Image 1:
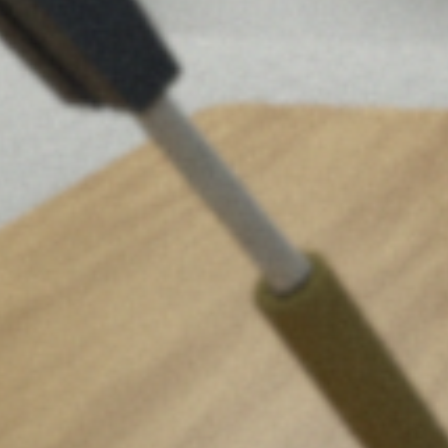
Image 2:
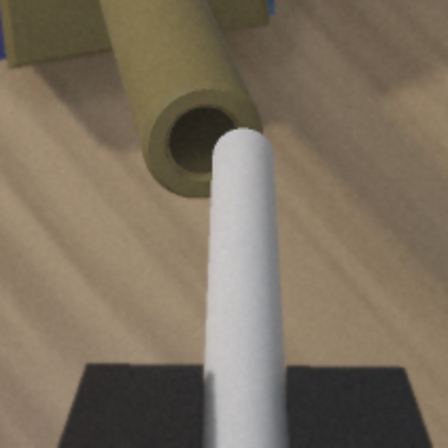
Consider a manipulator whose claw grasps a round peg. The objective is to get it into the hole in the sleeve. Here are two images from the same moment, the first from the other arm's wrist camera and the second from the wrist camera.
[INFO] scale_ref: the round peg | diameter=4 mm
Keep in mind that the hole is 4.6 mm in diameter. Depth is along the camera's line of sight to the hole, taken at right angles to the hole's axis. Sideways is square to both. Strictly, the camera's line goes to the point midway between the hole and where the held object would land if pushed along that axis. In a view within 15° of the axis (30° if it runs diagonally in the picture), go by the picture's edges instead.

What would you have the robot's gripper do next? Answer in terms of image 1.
Tilt the round peg's rear end 3.2° right and 11.0° closer to the camera, pivoting on its tip. Move the round peg 2.3 mm farther from the camera. Then slide it straight in.
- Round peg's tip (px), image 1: (291, 276)
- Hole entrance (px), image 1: (288, 279)
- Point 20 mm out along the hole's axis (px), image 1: (182, 133)
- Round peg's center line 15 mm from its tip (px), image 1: (196, 161)
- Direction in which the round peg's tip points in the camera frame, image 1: [0.59, 0.72, 0.36]
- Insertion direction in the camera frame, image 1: [0.50, 0.68, 0.53]
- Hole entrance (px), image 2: (204, 142)
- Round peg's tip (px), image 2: (243, 157)
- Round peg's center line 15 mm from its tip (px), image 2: (244, 286)
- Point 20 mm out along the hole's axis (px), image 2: (270, 319)
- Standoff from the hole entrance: 1.7 mm
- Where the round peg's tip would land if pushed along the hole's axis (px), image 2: (238, 145)
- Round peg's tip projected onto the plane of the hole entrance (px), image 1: (300, 288)
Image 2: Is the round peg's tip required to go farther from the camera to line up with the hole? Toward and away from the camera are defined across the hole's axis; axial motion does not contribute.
No
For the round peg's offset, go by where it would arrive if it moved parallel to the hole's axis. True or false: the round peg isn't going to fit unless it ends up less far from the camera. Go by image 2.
True
